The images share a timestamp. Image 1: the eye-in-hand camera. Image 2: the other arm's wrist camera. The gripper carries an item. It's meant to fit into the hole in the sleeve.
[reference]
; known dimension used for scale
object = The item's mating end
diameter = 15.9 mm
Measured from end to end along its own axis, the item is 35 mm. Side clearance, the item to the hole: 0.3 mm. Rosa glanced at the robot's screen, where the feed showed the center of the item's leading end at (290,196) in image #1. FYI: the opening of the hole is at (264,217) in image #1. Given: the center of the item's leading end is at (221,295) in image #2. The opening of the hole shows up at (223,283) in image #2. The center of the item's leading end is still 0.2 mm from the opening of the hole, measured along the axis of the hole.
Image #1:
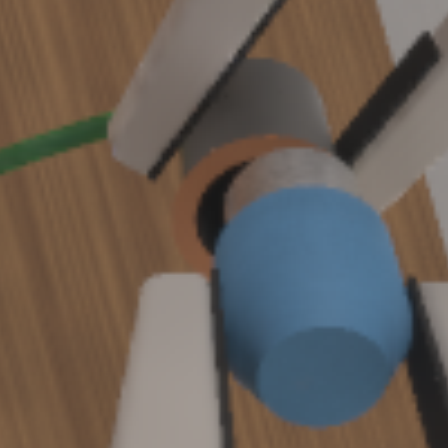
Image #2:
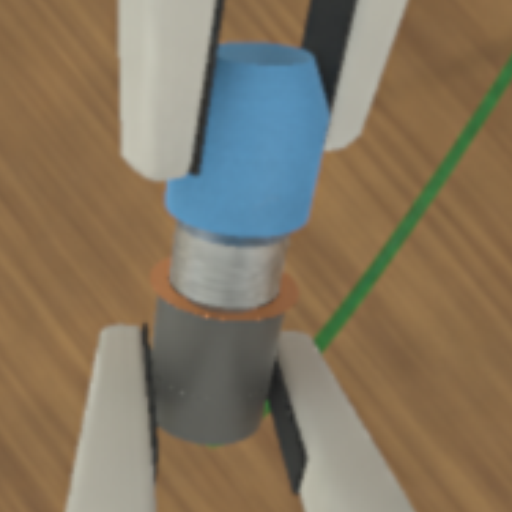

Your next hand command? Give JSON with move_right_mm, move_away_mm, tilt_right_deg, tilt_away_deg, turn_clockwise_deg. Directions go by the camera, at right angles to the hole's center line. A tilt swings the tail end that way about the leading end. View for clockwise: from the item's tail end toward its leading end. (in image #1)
{"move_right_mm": -3.4, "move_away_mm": 2.4, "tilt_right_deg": 0, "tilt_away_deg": 0, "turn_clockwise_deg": 0}
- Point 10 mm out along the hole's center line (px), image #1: (270,263)
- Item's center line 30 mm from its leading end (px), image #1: (317,349)
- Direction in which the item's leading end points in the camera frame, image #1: [0.07, -0.60, 0.80]
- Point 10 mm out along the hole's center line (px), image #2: (233,222)
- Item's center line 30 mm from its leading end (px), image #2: (254,90)
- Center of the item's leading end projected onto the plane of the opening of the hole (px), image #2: (221,296)
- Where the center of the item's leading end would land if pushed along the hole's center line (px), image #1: (290,196)
